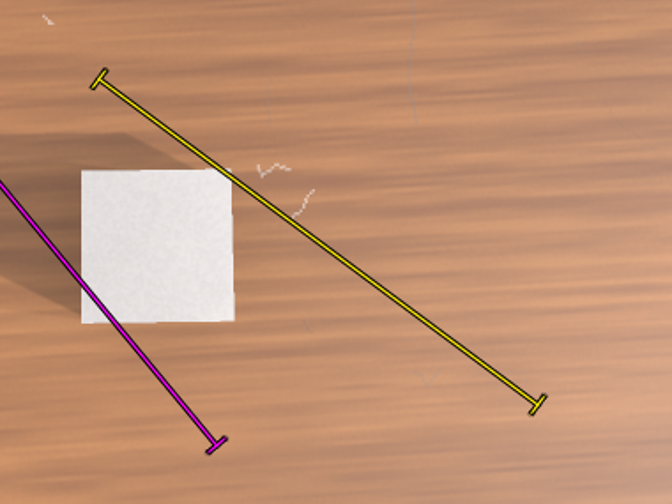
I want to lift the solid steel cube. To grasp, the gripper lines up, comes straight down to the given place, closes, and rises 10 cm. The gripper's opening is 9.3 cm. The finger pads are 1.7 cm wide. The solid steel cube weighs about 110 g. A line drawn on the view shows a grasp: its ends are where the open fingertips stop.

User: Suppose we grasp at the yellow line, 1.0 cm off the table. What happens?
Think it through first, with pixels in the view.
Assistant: Open fingertips: (99, 79) and (537, 404)
Way in: clear.
The fingers overlap it by 1.4 cm from their tips.
They only catch its edge, so the first finger pushes it aside.
Answer: A finger catches its edge, and pushes it aside.
